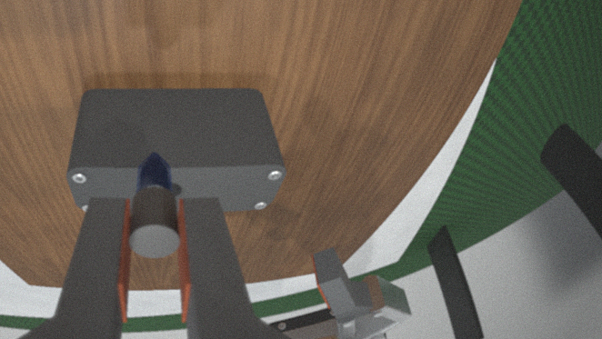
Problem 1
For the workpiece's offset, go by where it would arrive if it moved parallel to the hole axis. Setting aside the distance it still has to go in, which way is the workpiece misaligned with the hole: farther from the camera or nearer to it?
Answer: Nearer

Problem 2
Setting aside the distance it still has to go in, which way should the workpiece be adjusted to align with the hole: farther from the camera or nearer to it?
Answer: Farther

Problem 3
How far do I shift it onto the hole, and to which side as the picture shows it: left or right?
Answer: 3.5 mm to the right

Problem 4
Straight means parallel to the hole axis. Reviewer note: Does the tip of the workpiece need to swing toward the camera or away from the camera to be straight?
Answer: The tip needs to swing 19° toward the camera.

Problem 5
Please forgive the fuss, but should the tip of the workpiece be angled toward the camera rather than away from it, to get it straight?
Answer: Yes

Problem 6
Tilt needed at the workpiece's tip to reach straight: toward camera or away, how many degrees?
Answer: Toward, 19°
